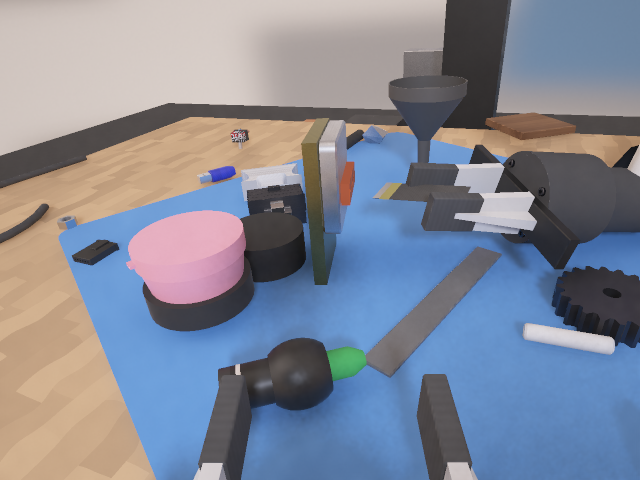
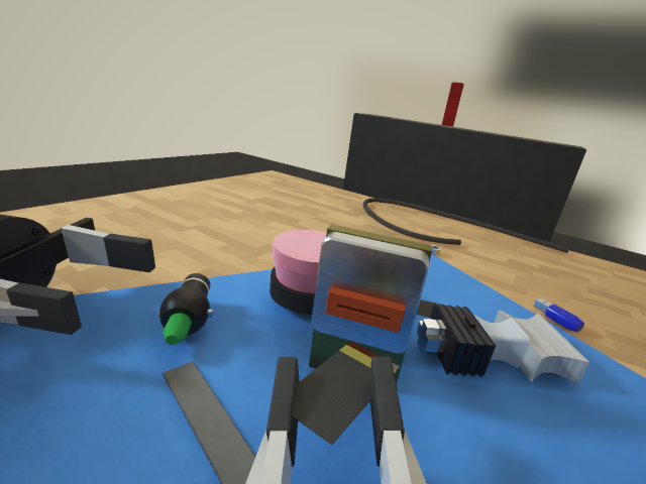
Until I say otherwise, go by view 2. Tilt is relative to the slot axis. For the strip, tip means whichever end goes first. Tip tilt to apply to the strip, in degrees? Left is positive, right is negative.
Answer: +20°

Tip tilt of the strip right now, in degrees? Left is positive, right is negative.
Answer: -20°

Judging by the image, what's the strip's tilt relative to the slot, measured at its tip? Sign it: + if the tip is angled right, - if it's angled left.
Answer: 20°

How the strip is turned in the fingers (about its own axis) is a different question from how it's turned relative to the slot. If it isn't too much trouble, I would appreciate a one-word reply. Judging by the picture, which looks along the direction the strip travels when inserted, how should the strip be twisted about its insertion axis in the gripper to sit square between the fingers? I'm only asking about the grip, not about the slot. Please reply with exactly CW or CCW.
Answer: CCW

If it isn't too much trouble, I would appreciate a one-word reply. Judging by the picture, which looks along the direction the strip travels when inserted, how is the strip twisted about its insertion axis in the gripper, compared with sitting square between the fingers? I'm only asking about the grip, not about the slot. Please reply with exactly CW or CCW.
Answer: CW

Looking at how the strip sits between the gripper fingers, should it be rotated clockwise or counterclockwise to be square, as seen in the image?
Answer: Counterclockwise

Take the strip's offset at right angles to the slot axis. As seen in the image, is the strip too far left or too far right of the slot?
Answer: Too far right

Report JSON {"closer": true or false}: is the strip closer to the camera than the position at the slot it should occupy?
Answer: {"closer": false}

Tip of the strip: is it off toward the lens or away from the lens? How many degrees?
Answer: Away from the lens, 4°

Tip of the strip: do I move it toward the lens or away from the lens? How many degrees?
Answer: Toward the lens, 4°
